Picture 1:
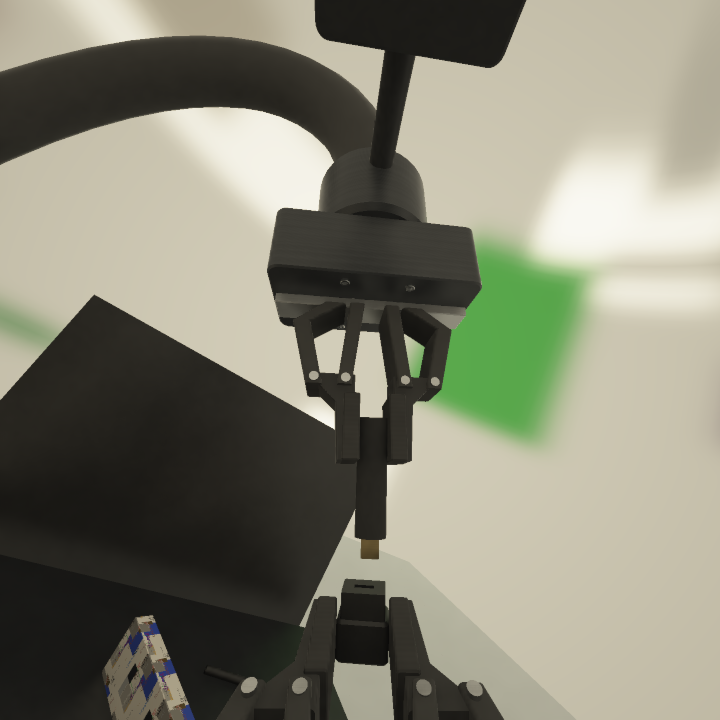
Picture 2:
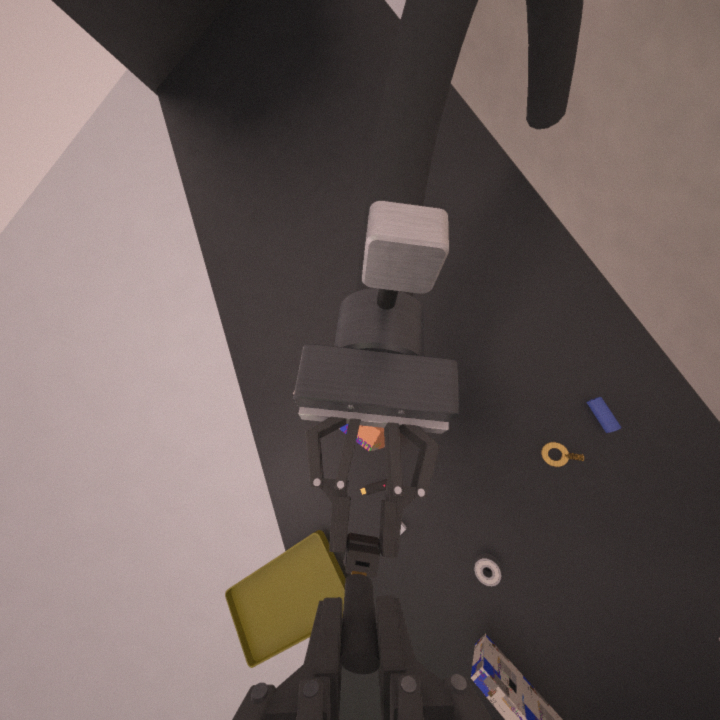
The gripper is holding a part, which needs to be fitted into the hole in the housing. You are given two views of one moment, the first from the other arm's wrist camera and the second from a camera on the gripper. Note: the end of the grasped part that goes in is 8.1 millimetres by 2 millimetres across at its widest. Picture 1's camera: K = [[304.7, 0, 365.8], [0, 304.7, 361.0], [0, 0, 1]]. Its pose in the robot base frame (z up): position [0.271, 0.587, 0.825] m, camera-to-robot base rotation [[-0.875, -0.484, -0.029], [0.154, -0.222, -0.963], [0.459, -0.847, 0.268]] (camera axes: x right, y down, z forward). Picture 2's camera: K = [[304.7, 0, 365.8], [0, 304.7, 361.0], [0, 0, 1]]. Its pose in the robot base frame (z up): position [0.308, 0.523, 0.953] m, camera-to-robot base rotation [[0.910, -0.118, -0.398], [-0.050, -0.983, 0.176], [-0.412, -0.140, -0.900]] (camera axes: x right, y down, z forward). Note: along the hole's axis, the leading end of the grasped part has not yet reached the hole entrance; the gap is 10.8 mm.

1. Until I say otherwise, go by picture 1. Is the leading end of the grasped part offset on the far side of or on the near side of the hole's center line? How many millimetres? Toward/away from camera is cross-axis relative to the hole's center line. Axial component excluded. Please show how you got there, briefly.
Picture 1: tip at [369, 558], hole at [364, 586]
Picture 2: tip at [358, 573], hole at [362, 563]
Let g be the gap along the axis, d the offset away from picture 1's camera, and s the offset to the right in picture 1
s ≈ 2.1 mm
In picture 1 it looks 10.1 mm out along the axis: 0.92 g + 0.39 d = 10.1
In picture 2 it looks 4.4 mm out along the axis: 0.4 g + 0.91 d - 0.14 s = 4.4
Solving: g = 10.8 mm, d = 0.4 mm
Answer: Far side, 0.4 mm

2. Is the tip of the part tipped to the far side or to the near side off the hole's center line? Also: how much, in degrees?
0 deg

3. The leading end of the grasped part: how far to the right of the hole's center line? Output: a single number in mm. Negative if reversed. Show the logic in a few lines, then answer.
Tip at [369, 558], hole at [364, 586]
Gap along the axis ≈ 10.8 mm
Pushed straight in, it lands at [369, 586]
Its miss has a component of 4.8 px right
Scale that way ≈ 2.31 px/mm
Offset = 4.8 / 2.31 = 2.1 mm
Answer: 2.1
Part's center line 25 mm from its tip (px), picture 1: [371, 497]
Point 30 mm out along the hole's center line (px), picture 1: [366, 511]
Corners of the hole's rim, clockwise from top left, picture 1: [354, 584], [374, 585], [373, 588], [354, 587]
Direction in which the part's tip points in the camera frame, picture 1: [-0.03, 0.97, -0.23]
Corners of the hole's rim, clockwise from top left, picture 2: [355, 560], [370, 562], [369, 567], [354, 564]
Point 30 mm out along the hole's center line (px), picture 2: [363, 593]
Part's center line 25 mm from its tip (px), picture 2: [359, 600]
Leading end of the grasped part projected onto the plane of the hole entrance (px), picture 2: [358, 564]
